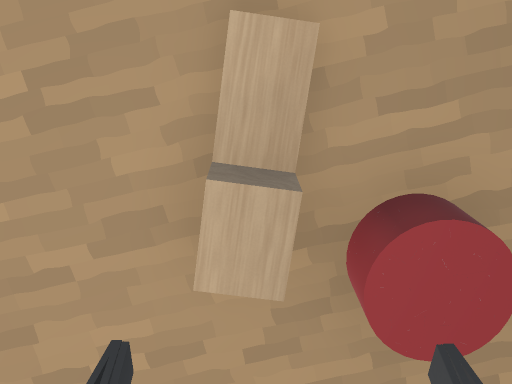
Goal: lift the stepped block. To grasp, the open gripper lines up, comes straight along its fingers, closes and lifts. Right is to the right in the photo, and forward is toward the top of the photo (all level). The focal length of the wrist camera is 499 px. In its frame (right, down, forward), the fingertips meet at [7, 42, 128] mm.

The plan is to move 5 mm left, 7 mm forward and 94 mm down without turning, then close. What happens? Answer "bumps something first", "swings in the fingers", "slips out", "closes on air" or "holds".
holds
